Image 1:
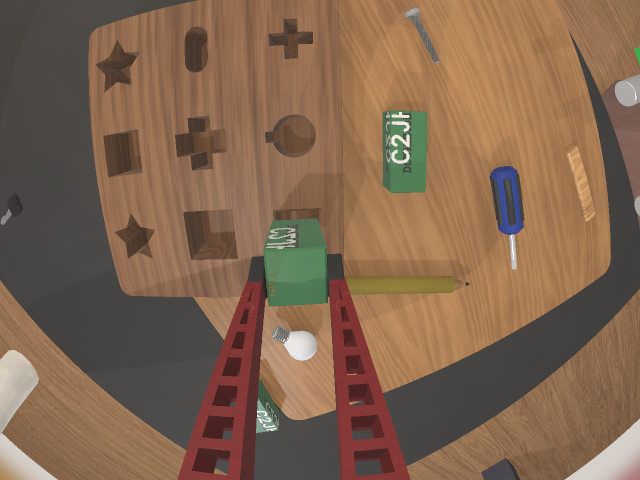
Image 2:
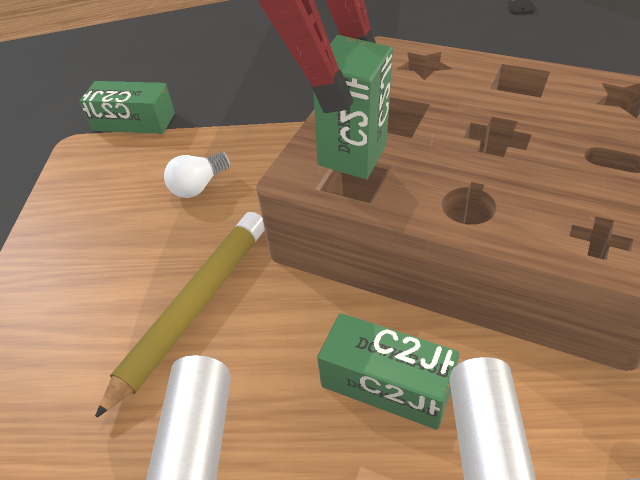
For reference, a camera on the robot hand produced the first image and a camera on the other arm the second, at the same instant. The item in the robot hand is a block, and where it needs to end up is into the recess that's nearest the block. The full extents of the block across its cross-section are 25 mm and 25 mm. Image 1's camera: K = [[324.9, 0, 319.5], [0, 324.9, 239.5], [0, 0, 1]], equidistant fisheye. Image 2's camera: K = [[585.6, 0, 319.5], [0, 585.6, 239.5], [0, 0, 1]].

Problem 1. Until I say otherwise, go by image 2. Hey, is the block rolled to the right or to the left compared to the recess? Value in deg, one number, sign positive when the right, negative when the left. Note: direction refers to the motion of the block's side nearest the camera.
0
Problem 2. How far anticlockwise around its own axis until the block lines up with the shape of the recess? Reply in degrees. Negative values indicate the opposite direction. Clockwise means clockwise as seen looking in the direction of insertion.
0
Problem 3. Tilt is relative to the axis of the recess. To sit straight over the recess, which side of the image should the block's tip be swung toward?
Right
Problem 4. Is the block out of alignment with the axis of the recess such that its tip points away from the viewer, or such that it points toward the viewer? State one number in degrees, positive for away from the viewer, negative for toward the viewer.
5
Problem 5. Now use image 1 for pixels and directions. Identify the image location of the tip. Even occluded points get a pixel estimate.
(295, 240)
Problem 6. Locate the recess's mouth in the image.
(298, 232)
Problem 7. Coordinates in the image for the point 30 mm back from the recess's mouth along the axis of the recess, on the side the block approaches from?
(296, 250)
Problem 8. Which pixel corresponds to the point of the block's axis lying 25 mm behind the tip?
(296, 254)
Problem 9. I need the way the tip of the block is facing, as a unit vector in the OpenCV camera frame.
[-0.08, -0.27, 0.96]
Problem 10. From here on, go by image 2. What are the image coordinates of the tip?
(352, 156)
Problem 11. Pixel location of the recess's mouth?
(354, 177)
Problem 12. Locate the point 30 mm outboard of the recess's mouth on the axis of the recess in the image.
(352, 127)
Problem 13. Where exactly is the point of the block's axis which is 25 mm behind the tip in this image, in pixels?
(352, 115)
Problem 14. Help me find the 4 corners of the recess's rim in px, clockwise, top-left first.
(340, 156), (388, 167), (369, 200), (319, 188)
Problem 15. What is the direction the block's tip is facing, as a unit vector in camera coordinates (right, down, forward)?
[0.04, 0.62, 0.78]
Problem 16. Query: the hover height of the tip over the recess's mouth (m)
0.0122
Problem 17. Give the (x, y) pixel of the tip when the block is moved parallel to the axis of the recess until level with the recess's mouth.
(353, 175)
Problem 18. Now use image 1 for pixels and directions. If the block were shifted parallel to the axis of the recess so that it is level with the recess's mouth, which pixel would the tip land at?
(296, 233)
